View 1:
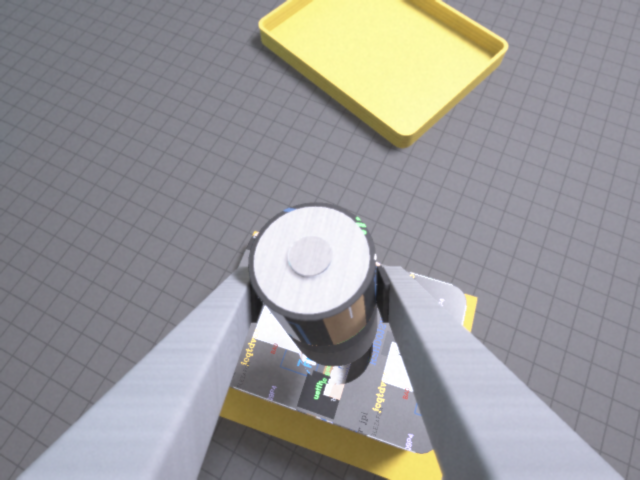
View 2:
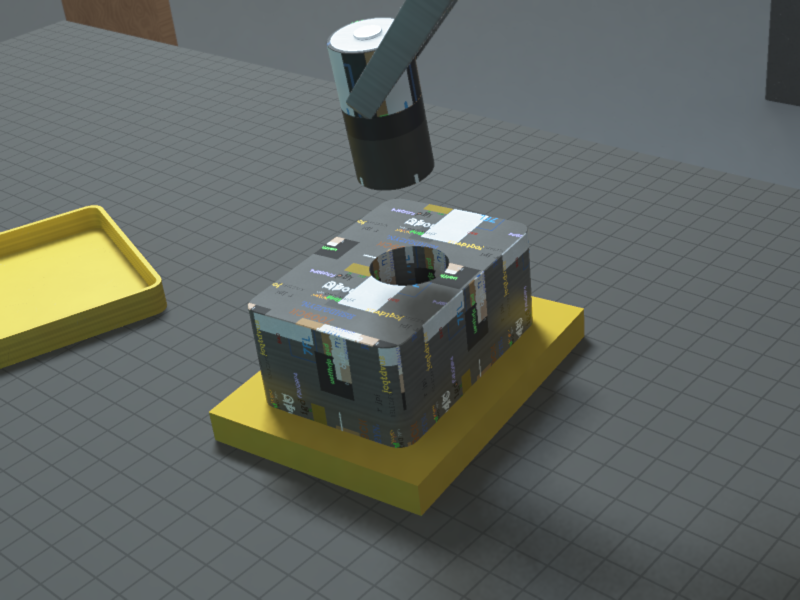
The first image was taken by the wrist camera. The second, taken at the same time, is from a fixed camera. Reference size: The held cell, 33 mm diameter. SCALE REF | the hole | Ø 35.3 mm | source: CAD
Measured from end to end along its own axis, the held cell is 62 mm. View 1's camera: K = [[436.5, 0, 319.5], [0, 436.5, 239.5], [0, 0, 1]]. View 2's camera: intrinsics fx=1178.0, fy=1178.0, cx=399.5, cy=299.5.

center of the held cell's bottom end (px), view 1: x=333, y=322
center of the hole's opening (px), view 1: x=335, y=346
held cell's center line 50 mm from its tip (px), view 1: x=316, y=273
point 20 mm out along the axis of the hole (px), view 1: x=335, y=337
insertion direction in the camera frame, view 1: [0.03, 0.40, 0.92]
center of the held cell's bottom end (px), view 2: x=395, y=170
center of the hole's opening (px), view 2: x=409, y=265
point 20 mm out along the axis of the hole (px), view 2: x=404, y=224
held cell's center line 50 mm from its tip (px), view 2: x=373, y=60
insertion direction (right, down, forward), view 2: [0.10, 0.86, 0.51]
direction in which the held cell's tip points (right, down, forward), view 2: [0.17, 0.80, 0.57]
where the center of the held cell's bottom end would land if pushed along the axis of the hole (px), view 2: x=406, y=266
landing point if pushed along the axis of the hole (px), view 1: x=333, y=343

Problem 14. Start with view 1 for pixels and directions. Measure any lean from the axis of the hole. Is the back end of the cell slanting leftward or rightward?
It slants leftward.

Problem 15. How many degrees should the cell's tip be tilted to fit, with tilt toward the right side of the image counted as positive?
-5°

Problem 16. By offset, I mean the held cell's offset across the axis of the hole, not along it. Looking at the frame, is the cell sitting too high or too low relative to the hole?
Too high

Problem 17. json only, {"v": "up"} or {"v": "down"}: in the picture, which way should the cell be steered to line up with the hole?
{"v": "down"}

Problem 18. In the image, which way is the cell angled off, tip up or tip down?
Tip down

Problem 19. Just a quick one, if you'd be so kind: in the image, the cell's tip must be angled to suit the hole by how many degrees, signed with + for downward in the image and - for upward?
-3°

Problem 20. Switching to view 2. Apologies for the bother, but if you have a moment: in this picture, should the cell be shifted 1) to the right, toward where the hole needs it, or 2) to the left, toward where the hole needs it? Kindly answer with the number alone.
1

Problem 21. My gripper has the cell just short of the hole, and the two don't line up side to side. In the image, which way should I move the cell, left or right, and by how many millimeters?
Right, 1.2 mm
